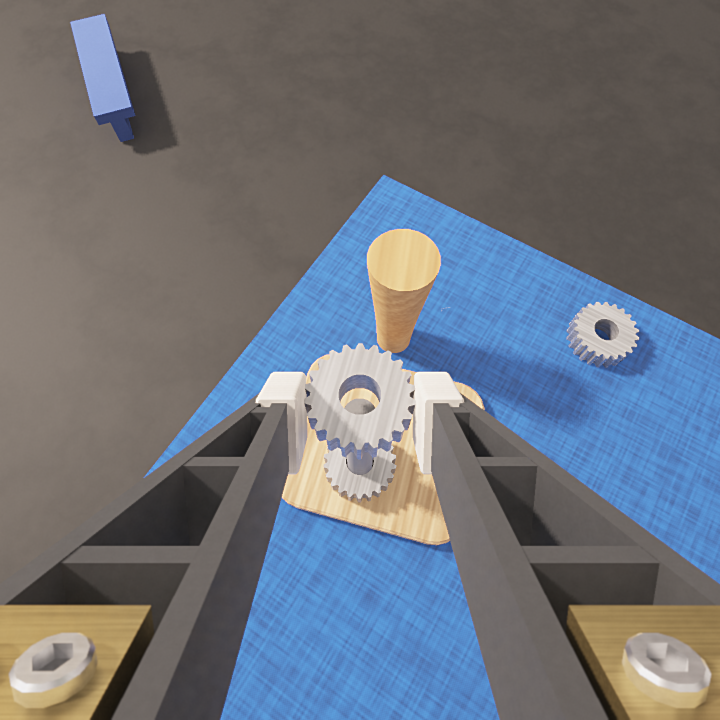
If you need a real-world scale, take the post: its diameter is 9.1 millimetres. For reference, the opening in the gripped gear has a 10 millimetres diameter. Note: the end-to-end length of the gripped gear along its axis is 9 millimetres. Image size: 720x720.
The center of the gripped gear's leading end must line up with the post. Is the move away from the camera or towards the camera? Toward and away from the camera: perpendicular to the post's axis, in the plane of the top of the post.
away
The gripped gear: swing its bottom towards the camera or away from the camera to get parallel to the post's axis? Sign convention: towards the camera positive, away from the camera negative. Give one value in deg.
0
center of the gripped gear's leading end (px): (359, 407)
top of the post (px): (359, 414)
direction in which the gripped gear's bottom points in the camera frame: [0.00, 0.40, 0.92]
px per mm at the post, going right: 3.8
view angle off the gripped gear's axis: 19°
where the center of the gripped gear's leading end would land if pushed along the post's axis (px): (359, 418)
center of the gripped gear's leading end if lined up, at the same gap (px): (359, 403)
